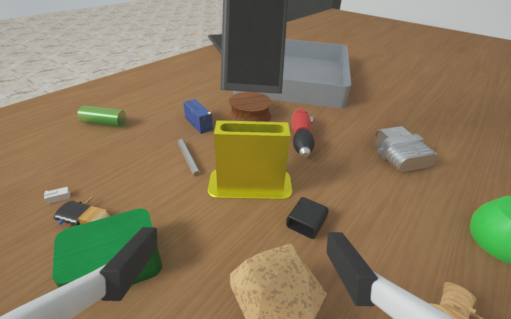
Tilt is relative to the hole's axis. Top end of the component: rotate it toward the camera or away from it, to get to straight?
Toward
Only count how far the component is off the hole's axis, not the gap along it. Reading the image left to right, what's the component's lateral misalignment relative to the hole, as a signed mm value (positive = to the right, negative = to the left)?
-1.3 mm
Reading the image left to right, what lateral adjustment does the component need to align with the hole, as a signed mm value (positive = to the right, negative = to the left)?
+1.3 mm
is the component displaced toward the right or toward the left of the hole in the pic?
toward the left
